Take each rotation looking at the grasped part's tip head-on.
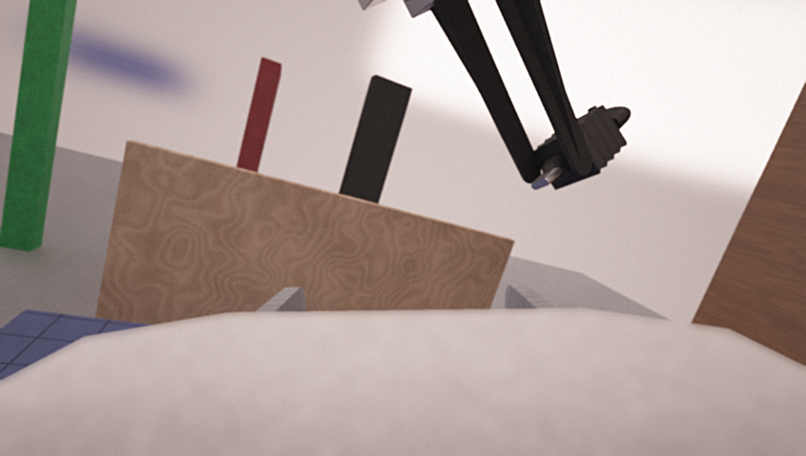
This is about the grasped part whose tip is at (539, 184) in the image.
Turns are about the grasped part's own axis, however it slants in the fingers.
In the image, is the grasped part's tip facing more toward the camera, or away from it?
toward
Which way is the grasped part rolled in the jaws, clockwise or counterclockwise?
counterclockwise
